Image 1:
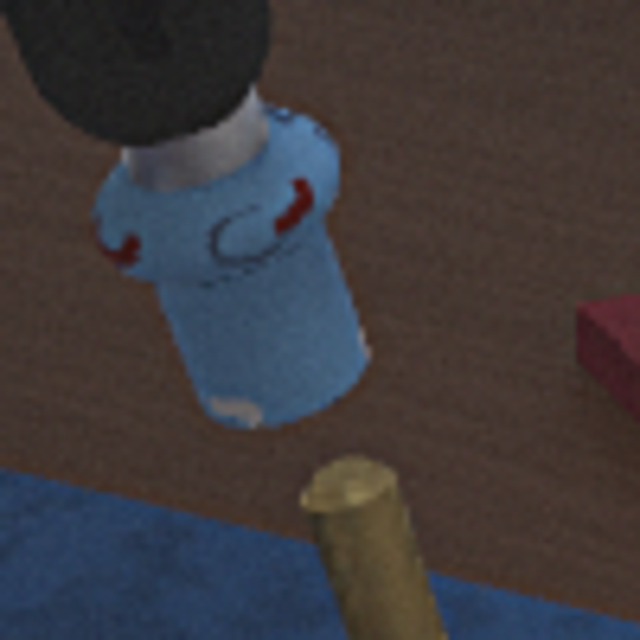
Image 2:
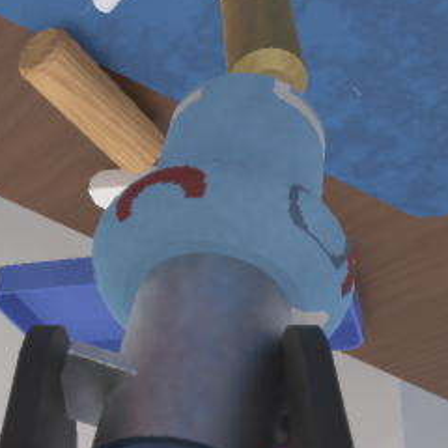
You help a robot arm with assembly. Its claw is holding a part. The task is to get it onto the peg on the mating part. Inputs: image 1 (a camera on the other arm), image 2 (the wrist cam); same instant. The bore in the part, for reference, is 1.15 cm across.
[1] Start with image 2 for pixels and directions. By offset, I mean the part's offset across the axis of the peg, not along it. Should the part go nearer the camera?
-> No
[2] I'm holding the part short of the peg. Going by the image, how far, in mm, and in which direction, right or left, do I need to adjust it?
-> 3.6 mm, right
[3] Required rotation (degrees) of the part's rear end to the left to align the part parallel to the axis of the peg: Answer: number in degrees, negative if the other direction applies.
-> -10
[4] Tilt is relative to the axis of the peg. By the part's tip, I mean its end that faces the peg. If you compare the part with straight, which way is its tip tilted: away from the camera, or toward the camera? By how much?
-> Away from the camera, 2 degrees
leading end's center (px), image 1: (284, 376)
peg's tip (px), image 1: (342, 471)
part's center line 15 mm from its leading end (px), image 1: (241, 260)
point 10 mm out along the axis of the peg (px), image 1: (314, 391)
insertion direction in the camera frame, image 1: [0.34, 0.86, 0.39]
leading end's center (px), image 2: (246, 139)
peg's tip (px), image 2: (268, 91)
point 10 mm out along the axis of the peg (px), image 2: (275, 134)
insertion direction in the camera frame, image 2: [0.00, -0.68, 0.73]
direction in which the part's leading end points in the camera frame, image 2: [0.18, -0.67, 0.72]
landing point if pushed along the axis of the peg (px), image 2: (239, 77)
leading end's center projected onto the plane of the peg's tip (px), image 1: (324, 492)
